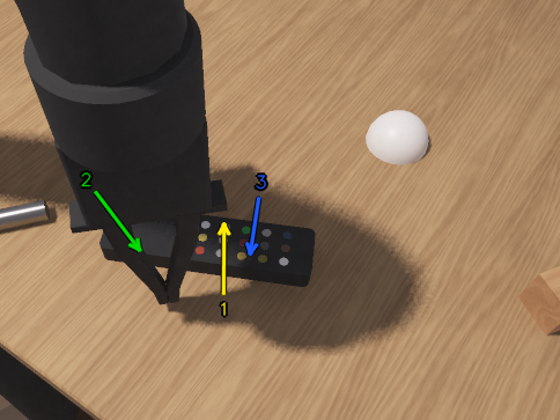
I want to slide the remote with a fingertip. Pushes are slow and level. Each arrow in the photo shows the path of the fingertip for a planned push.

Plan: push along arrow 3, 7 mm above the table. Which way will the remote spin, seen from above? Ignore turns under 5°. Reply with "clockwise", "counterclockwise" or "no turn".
clockwise
